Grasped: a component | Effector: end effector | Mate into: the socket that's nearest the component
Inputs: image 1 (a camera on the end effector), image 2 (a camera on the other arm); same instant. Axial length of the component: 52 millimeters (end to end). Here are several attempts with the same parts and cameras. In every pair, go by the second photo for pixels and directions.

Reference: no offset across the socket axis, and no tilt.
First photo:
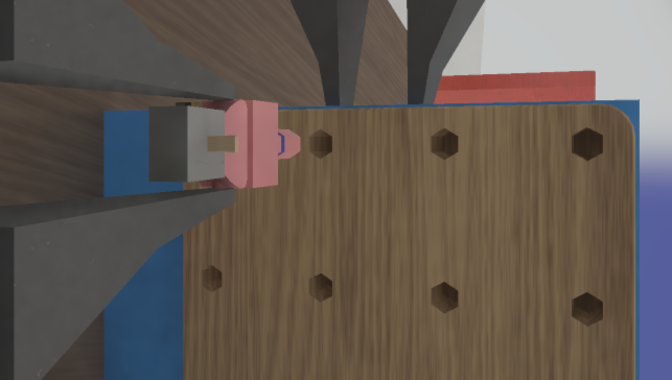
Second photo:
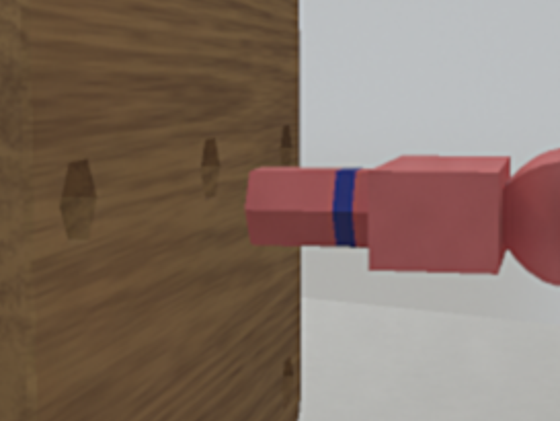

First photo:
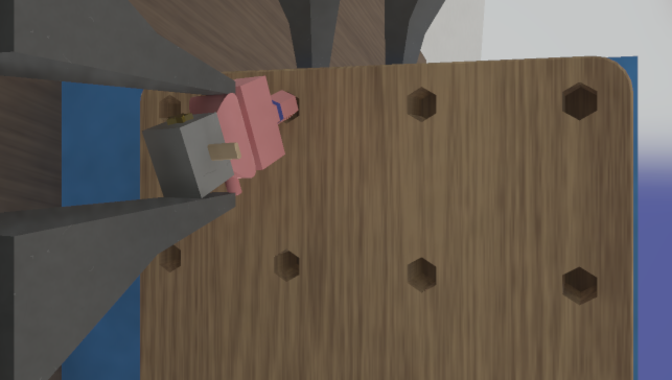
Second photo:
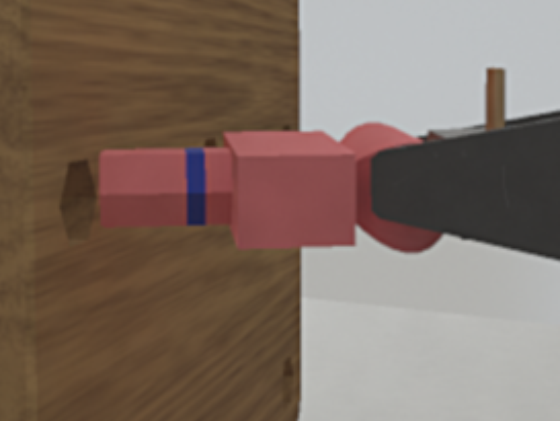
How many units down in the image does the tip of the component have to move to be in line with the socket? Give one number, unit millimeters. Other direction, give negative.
+1.6
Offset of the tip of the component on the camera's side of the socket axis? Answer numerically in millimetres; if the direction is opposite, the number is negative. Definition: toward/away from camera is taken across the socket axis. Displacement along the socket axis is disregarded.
+1.1
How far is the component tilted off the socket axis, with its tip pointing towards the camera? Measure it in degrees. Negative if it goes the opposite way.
+20
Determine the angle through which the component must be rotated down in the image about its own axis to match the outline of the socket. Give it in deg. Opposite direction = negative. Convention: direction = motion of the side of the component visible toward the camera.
-4
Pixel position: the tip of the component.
[101, 188]
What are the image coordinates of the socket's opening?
[79, 201]
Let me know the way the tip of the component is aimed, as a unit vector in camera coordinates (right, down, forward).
[-0.99, 0.01, -0.10]
